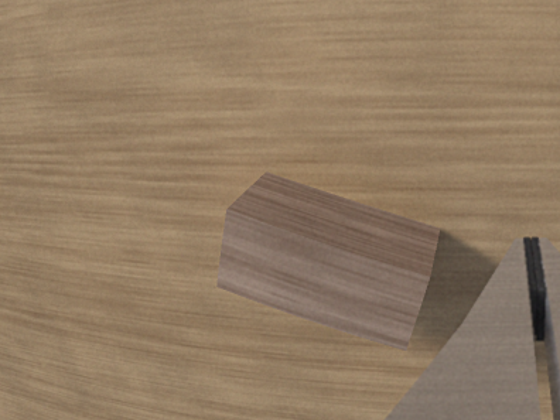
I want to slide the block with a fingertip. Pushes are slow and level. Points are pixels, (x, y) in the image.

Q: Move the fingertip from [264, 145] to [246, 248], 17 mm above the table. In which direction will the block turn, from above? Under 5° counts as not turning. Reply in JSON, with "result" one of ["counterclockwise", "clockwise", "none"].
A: {"result": "counterclockwise"}
